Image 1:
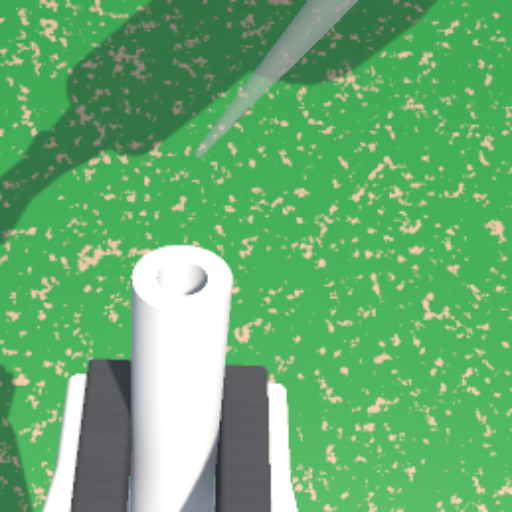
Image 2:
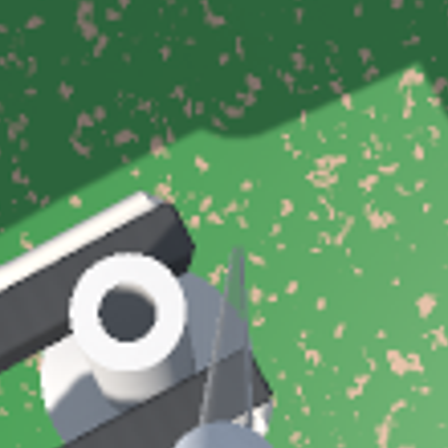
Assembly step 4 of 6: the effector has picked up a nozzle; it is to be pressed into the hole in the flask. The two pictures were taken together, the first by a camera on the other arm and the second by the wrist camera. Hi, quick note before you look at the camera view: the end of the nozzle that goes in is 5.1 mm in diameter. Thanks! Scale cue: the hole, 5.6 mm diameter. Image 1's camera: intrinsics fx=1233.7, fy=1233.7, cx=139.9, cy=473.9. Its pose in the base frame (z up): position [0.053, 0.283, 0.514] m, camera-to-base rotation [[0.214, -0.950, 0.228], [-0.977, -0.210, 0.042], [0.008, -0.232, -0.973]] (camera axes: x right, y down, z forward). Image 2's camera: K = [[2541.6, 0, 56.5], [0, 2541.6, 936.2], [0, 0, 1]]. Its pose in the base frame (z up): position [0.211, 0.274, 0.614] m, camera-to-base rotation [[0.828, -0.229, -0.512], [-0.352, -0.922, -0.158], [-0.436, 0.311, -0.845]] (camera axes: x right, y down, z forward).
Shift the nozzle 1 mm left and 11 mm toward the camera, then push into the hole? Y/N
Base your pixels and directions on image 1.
No. Swing the nozzle's tail end 26° left and 16° away from the camera, pivoting on its tip. Then make that move, and guide it straight in.
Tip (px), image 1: (198, 153)
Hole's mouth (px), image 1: (182, 278)
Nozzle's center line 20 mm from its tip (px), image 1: (296, 41)
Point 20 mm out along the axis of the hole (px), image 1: (189, 123)
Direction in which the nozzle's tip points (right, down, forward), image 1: [-0.43, 0.33, 0.84]
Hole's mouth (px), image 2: (127, 312)
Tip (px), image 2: (237, 251)
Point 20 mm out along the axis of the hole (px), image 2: (117, 280)
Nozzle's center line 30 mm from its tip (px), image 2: (228, 387)
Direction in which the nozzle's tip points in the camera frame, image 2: [0.08, -0.59, 0.80]
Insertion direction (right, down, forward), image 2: [0.07, -0.10, 0.99]
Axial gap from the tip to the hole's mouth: 8 mm
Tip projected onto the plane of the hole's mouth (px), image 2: (237, 265)
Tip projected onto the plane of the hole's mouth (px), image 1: (195, 213)
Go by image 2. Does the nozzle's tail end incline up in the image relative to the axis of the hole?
No
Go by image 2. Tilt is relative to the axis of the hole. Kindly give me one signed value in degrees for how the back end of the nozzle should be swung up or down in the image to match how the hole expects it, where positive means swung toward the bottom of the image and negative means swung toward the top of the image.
-30°
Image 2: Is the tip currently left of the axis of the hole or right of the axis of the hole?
Right
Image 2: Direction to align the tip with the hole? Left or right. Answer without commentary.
Left
